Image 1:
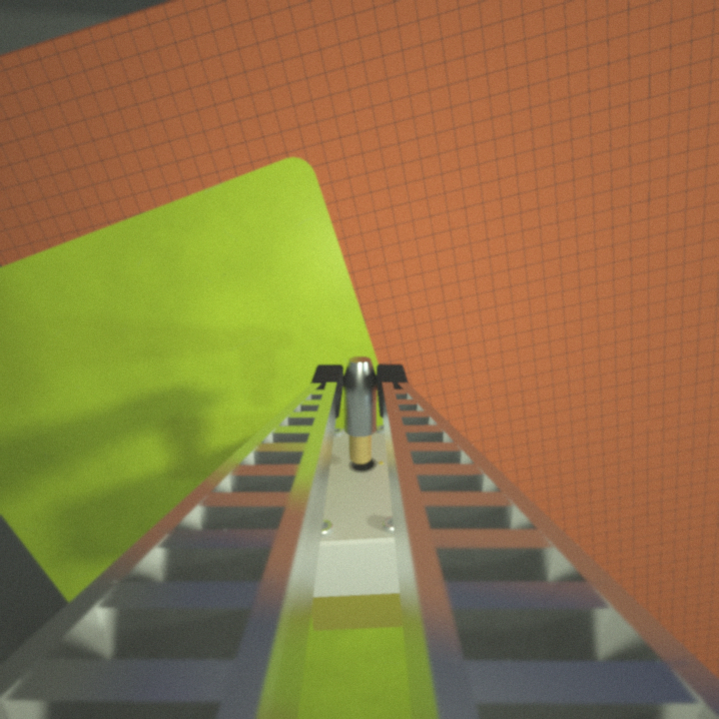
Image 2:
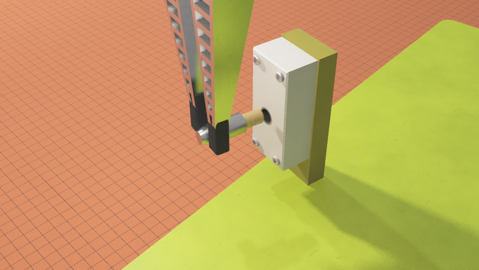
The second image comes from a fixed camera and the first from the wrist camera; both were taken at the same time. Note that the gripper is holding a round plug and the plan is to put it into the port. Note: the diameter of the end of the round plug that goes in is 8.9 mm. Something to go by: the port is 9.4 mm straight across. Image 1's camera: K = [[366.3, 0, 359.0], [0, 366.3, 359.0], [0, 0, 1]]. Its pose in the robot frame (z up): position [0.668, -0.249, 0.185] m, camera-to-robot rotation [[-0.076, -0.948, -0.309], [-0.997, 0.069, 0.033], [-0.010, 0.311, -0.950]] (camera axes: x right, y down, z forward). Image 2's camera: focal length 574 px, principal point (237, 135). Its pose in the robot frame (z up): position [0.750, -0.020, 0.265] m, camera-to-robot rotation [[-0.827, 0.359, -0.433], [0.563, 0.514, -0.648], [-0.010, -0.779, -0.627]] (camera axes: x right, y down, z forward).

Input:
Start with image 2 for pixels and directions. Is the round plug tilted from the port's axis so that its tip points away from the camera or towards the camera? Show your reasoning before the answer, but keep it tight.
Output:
Tip at (261, 115)
30 mm back along its center line: (217, 131)
If it were straight, that would be at (219, 133)
The difference has a component of 1.1 px away from the camera
At about 0.7 px/mm, that's 1.1 / 0.7 = 1.6 mm
Its rear end leans asin(1.6 / 30) = 3° that way, so its tip points towards the camera
Answer: towards
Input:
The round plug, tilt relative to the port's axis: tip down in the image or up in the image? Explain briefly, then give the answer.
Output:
Tip at (261, 115)
30 mm back along its center line: (217, 131)
If it were straight, that would be at (219, 133)
The difference has a component of 2.5 px up in the image
At about 1.73 px/mm, that's 2.5 / 1.73 = 1.4 mm
Its rear end leans asin(1.4 / 30) = 3° that way, so its tip points down in the image
Answer: down
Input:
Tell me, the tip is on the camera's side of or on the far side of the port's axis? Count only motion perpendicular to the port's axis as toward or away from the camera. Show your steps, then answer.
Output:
Image 2: tip at (261, 115), port at (266, 116)
Image 1: tip at (360, 459), port at (362, 464)
Let g be the gap along the axis, d the offset away from image 2's camera, and s the offset downward in image 2
s ≈ -1.6 mm
In image 2 it looks 2.3 mm out along the axis: 0.87 g + 0.49 d = 2.3
In image 1 it looks -0.8 mm across the axis (right is positive): 0.76 d - 0.65 s = -0.8
Solving: g = 4.0 mm, d = -2.4 mm
Answer: camera's side
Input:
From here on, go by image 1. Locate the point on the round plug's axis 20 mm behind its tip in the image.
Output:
(360, 414)
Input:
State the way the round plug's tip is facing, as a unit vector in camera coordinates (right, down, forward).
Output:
[0.00, 0.95, 0.31]
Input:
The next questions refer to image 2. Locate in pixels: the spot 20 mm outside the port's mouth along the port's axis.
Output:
(239, 127)
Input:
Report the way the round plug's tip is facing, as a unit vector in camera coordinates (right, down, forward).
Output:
[0.86, -0.32, 0.39]
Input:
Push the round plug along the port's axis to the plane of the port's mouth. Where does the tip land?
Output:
(266, 112)
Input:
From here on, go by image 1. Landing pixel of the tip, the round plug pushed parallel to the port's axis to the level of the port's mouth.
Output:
(361, 468)
